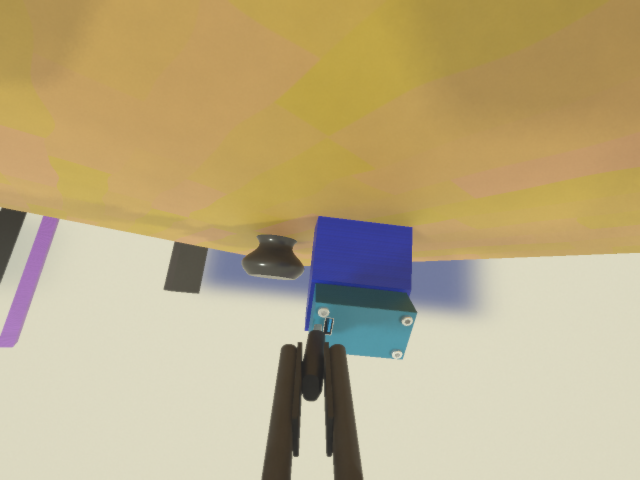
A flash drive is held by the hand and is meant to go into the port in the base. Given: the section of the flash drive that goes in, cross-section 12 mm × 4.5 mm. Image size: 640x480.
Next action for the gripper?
Swing the flash drive's tail end 3.8 degrees right and 14.5 degrees farther from the camera, pivoting on its tip. Twist it 6.8 degrees clockwise, as seen from its tail end. Move the flash drive 6.3 mm right and 0.6 mm closer to the camera. Then push it straight in.
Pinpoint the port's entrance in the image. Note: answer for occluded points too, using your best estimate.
[328, 326]
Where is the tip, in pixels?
[317, 333]
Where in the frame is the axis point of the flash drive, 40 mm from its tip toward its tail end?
[312, 377]
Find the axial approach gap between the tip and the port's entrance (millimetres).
5.1 mm
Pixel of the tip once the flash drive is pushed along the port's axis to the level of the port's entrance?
[317, 327]
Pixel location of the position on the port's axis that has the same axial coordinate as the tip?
[328, 332]
